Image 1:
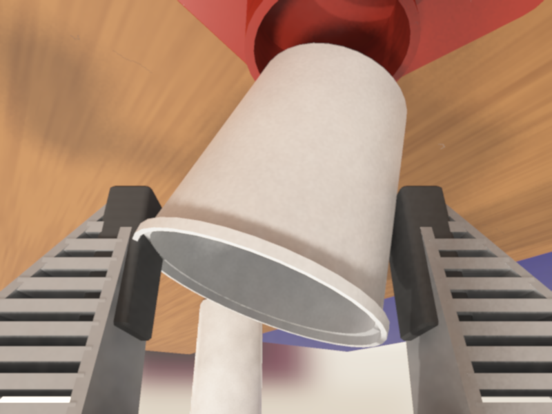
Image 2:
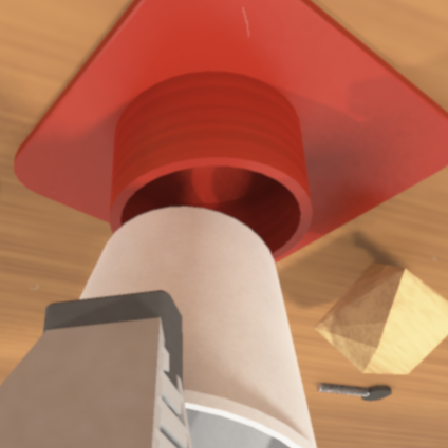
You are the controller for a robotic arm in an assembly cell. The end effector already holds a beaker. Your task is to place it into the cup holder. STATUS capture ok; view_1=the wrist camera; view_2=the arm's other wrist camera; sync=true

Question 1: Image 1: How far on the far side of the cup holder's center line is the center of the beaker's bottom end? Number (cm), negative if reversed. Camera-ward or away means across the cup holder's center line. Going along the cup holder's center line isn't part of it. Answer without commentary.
0.53
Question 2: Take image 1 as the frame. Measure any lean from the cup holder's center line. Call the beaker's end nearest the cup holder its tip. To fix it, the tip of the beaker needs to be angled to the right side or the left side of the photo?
It needs to be angled to the left side.
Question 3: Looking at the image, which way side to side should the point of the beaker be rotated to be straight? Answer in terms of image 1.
Left
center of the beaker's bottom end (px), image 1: (330, 107)
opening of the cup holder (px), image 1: (330, 52)
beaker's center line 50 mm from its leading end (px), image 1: (259, 283)
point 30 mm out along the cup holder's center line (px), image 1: (339, 143)
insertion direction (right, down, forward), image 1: [0.00, -0.88, 0.48]
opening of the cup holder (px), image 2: (210, 224)
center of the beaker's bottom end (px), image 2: (187, 280)
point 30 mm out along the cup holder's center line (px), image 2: (214, 345)
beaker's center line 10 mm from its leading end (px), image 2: (183, 312)
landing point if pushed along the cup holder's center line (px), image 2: (186, 226)
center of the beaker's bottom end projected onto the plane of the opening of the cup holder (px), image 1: (326, 69)
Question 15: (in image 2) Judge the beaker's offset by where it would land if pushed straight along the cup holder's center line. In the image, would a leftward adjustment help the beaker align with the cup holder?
No
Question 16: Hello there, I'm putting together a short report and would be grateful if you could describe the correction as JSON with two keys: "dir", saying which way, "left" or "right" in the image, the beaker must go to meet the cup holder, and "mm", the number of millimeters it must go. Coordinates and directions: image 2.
{"dir": "right", "mm": 5.4}
